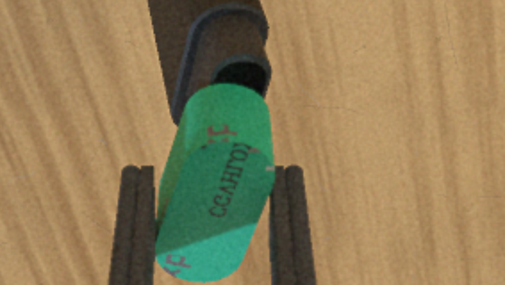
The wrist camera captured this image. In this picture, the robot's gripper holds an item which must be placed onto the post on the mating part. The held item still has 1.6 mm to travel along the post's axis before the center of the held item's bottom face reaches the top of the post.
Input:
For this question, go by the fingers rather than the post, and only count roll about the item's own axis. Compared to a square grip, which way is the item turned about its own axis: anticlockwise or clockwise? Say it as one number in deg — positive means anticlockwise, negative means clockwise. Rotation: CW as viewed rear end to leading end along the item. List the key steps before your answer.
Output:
Across its leading end, its midline runs from (172, 143) to (253, 161)
Square in the fingers, that would run from (170, 152) to (255, 152)
So it's rolled about 16° clockwise
Answer: -16

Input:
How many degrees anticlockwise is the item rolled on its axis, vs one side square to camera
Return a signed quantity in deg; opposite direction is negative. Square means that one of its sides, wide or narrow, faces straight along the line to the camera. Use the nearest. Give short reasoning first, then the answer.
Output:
Across its leading end, its midline runs from (172, 143) to (253, 161)
Square to the camera, that would run from (170, 152) to (255, 152)
So it's rolled about 16° clockwise
Answer: -16

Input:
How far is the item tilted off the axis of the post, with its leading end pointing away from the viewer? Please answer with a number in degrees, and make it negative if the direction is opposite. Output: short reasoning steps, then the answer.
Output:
Leading end at (213, 152)
10 mm back along its center line: (213, 197)
If it were straight, that would be at (224, 199)
The difference has a component of 4.2 px toward the viewer
At about 4.3 px/mm, that's 4.2 / 4.3 = 1.0 mm
Its rear end leans asin(1.0 / 10) = 6° that way, so its leading end points away from the viewer
Answer: 6

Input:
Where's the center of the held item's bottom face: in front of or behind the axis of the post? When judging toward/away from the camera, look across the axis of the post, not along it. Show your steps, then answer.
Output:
Leading end at (213, 152), post at (231, 114)
Gap along the axis ≈ 1.6 mm
Pushed straight on, it lands at (211, 145)
Its miss has a component of 25.1 px away from the viewer
Scale that way ≈ 4.25 px/mm
Offset = 25.1 / 4.25 = 5.9 mm
Answer: Behind

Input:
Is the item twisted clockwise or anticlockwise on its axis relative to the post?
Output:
Clockwise

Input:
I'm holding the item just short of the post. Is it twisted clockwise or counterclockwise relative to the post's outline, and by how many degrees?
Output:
Clockwise, 4 degrees.

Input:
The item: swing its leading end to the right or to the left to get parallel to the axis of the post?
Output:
Left

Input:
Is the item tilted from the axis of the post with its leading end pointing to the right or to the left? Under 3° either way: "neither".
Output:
Right
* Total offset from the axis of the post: 7.5 mm
